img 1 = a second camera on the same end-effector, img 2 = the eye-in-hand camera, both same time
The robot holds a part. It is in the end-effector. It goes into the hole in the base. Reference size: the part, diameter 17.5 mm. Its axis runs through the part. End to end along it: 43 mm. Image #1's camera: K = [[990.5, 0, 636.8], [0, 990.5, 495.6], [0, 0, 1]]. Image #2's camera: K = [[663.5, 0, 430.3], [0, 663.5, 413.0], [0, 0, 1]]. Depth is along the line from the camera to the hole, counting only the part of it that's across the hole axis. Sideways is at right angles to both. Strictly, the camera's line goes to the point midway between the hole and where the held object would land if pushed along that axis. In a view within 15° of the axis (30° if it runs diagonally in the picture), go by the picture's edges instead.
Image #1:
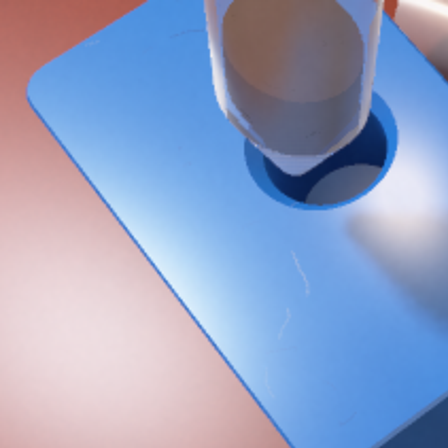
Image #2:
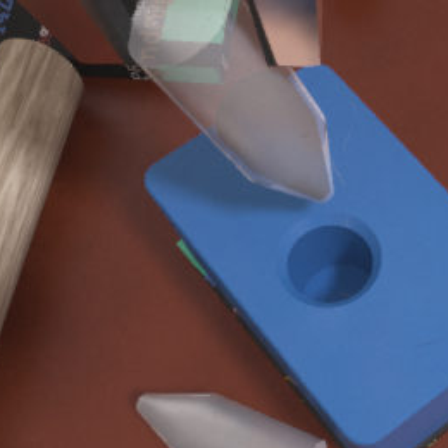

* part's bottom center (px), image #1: (293, 160)
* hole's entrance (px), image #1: (321, 142)
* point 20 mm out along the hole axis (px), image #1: (271, 45)
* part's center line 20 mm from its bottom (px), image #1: (294, 66)
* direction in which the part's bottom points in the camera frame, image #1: [-0.32, 0.22, 0.92]
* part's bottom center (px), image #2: (323, 193)
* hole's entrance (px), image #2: (328, 258)
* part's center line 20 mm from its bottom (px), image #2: (268, 126)
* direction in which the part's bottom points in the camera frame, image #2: [0.32, 0.28, 0.91]
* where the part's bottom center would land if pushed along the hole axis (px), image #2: (330, 219)
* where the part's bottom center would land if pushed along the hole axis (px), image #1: (315, 198)

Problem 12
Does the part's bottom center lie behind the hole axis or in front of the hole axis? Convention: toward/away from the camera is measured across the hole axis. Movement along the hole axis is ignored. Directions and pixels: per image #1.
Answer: in front

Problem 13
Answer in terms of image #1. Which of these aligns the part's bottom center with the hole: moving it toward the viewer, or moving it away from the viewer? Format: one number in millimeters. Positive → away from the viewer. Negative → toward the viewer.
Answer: +8.0

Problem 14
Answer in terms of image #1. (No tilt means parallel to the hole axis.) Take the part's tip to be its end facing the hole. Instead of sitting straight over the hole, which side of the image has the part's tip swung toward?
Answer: Left

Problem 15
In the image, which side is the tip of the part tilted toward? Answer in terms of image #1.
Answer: Left

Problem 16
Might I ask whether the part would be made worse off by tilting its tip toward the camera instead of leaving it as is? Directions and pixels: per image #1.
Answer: No

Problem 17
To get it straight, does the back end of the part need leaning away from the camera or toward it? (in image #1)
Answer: Away from the camera

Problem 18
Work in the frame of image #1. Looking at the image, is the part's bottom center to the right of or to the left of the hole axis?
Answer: left
